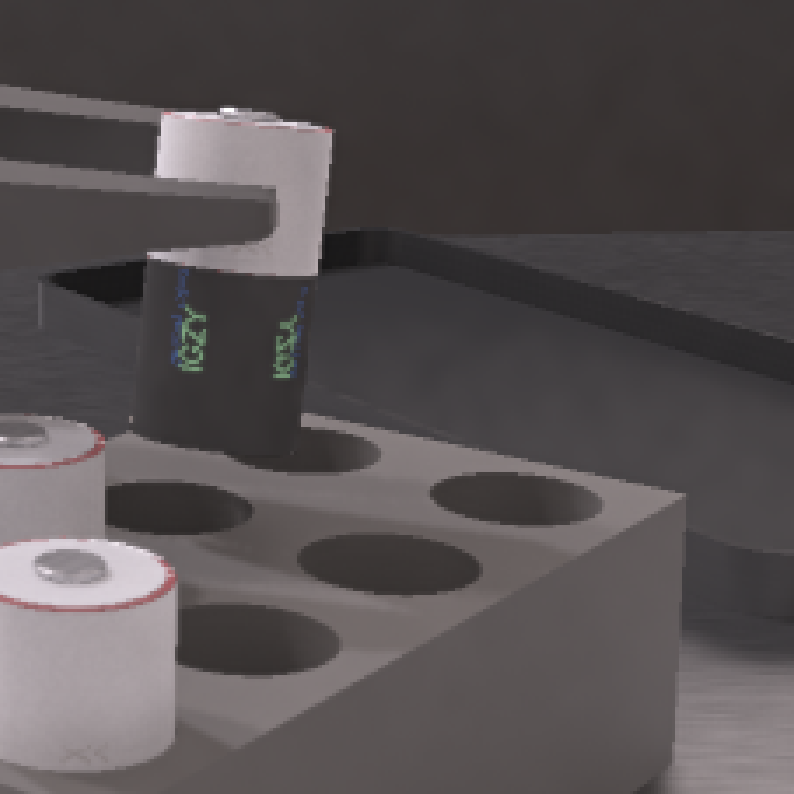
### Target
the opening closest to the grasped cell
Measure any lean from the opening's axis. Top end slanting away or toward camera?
away

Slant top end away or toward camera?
toward

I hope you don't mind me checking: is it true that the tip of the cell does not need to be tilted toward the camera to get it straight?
Yes

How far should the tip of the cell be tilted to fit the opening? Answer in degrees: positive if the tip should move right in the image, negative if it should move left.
+5°

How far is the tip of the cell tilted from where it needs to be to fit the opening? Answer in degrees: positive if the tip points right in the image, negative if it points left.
-5°

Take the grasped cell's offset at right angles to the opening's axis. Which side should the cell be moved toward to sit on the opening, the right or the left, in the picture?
left
